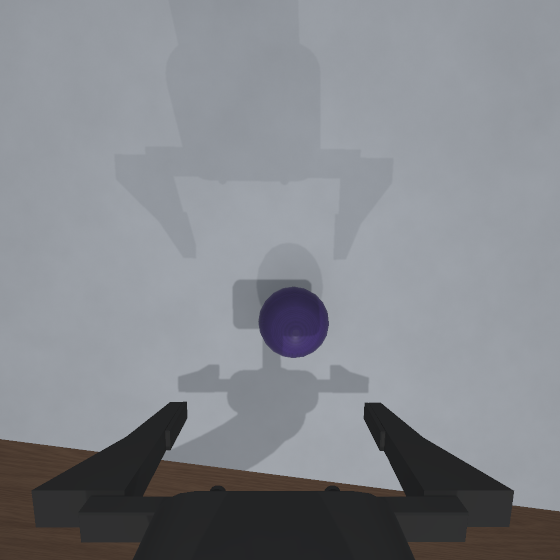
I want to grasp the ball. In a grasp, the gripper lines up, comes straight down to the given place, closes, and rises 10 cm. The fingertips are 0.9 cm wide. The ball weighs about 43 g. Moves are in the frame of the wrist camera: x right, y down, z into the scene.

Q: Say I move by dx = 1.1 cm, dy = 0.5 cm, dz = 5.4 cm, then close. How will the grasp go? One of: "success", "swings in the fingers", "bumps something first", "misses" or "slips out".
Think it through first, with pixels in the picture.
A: Open fingertips: (229, 379) and (355, 380)
Their height above the table: 3.5 cm
Way in: clear.
Between the pads: nothing. They close 1.2 cm to the side of it.
Answer: misses

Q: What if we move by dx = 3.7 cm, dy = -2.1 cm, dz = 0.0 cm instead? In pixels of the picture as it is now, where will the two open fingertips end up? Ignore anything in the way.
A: (259, 369) and (434, 370)

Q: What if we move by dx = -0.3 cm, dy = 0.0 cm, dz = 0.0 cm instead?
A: (182, 409) and (358, 410)
